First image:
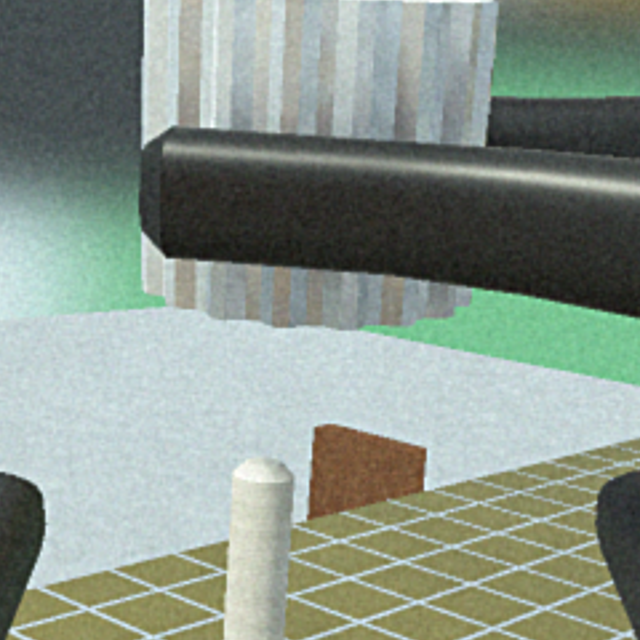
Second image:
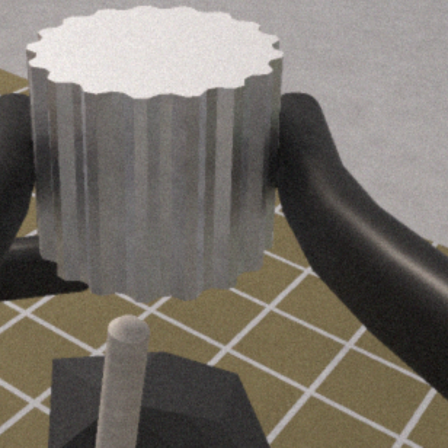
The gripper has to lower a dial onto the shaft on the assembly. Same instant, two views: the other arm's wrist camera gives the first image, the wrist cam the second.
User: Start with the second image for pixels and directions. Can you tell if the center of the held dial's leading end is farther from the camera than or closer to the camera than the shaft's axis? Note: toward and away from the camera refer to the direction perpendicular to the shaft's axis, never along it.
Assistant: closer
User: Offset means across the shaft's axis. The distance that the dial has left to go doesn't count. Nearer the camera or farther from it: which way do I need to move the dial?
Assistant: Farther from it.
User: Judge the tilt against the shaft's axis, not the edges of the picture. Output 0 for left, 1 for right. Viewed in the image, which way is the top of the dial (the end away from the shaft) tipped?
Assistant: 0
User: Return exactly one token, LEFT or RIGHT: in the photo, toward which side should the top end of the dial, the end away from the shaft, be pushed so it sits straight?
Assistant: RIGHT
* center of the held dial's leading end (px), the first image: (306, 287)
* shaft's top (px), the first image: (264, 461)
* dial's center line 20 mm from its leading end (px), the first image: (318, 41)
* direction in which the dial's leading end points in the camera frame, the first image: [-0.05, 0.93, 0.36]
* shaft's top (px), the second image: (130, 322)
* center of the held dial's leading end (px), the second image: (154, 232)
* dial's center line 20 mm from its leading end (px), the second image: (154, 78)
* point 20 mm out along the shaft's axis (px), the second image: (145, 186)
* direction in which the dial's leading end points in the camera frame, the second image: [0.01, 0.91, 0.41]
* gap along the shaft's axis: 15.2 mm
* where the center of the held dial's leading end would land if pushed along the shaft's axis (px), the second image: (142, 334)
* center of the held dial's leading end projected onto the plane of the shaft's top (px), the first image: (294, 459)
